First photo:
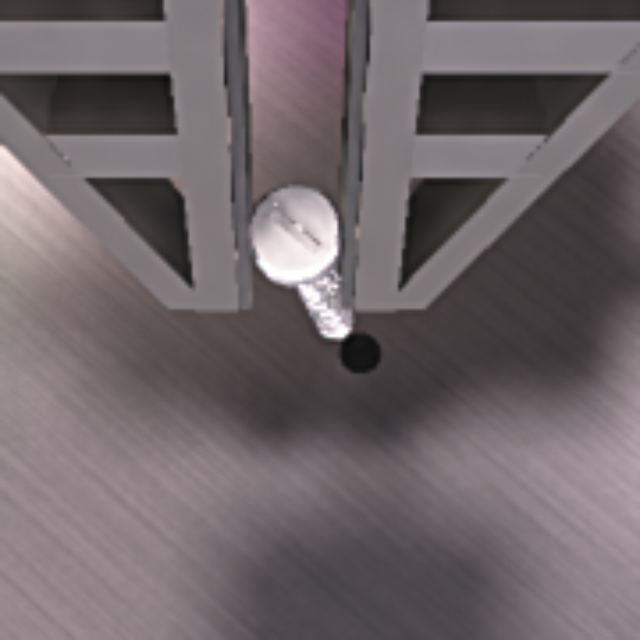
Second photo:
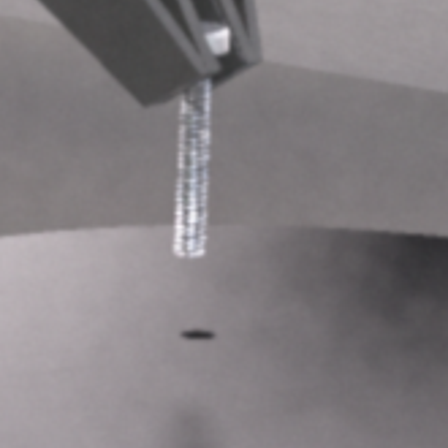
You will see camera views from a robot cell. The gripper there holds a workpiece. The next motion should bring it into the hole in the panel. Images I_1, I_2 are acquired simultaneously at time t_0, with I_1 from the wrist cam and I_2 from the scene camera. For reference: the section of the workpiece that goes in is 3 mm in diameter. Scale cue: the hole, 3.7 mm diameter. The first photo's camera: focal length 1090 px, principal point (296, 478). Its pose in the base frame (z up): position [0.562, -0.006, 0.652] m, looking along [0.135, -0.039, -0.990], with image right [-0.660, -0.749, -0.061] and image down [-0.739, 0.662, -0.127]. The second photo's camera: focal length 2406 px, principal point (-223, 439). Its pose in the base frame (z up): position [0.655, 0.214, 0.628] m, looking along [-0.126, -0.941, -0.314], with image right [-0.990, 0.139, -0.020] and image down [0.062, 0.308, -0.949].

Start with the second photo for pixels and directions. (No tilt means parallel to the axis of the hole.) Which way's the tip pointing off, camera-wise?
Away from the camera.

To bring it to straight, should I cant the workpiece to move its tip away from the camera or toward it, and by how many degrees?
Tip toward the camera, 5.1°

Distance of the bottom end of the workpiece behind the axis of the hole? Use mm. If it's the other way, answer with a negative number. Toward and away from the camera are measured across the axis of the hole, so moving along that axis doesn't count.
-1.6

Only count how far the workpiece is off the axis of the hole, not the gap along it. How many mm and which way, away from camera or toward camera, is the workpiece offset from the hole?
1.6 mm toward the camera.
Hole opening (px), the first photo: (360, 353)
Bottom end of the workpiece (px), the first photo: (335, 320)
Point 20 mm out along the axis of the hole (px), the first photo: (359, 284)
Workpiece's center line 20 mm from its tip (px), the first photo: (302, 247)
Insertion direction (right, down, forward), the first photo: [0.06, 0.13, 0.99]
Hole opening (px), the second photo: (198, 335)
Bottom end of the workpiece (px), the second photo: (189, 253)
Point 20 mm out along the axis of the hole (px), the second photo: (204, 146)
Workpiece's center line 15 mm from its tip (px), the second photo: (195, 112)
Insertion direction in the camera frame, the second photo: [0.02, 0.95, 0.31]
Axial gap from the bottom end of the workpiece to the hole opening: 9.2 mm
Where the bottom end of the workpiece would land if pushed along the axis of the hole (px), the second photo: (186, 339)
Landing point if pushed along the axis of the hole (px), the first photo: (338, 348)
